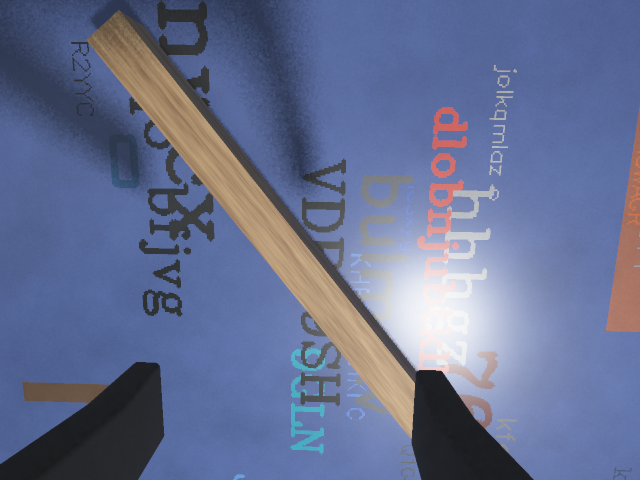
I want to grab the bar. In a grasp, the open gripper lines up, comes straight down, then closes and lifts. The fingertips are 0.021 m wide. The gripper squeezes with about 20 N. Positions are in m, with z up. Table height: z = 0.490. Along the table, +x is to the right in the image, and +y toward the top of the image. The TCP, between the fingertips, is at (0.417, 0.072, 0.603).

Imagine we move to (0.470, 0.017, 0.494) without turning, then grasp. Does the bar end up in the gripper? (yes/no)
yes

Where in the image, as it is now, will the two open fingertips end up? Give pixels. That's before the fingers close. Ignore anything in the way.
(355, 382) and (477, 386)
